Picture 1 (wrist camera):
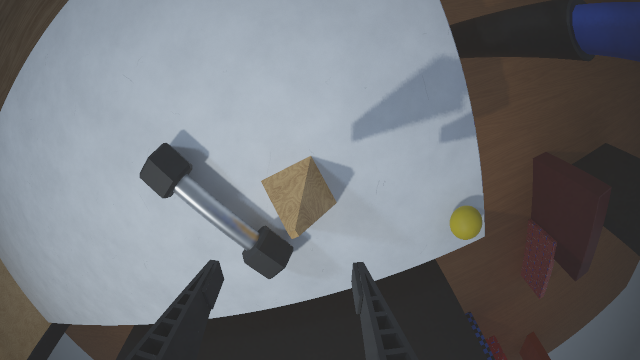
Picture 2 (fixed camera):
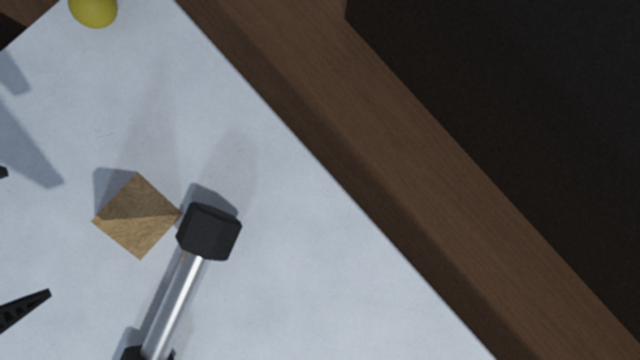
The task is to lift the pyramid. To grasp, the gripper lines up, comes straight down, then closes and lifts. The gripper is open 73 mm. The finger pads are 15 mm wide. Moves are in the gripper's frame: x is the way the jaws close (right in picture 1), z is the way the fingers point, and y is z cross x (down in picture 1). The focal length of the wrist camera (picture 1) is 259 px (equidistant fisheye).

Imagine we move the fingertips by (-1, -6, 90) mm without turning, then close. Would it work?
No.
